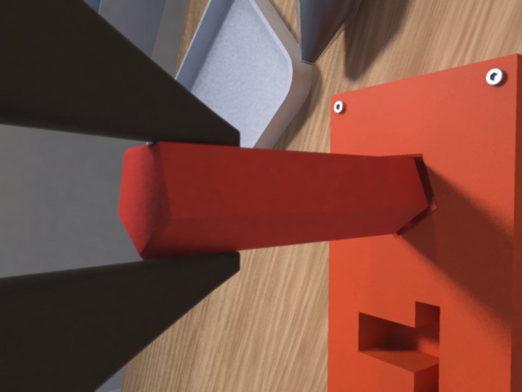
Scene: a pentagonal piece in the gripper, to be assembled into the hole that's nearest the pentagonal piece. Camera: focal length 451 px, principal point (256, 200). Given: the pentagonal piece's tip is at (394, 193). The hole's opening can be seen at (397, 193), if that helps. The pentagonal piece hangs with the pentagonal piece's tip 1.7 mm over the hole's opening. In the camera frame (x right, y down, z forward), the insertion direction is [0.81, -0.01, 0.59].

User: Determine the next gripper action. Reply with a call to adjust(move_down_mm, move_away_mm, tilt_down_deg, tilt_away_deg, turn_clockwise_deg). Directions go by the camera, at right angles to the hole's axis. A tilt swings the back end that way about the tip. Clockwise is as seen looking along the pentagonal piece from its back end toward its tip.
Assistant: adjust(-0.1, 0.1, -1, 2, 1)
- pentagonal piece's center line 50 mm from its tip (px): (285, 195)
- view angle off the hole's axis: 36 degrees
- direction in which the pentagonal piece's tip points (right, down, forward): [0.79, -0.02, 0.62]
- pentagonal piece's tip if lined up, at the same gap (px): (394, 193)
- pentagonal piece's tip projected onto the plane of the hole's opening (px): (397, 193)
